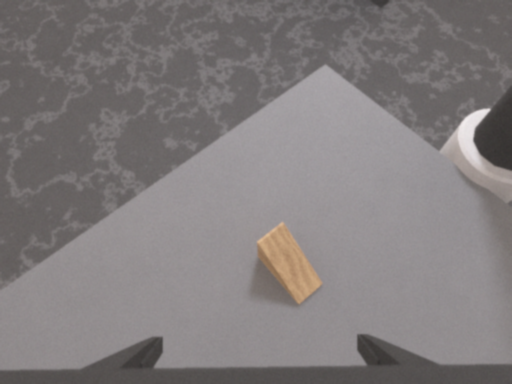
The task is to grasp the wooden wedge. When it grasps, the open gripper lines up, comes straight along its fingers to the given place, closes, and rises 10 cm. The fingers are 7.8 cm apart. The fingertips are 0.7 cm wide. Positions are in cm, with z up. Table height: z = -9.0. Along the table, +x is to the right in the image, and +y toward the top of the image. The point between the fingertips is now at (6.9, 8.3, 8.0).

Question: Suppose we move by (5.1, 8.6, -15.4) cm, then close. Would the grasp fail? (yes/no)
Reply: yes

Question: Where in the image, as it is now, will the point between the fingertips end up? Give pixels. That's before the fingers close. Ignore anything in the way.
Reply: (318, 254)

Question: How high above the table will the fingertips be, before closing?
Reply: 1.6 cm
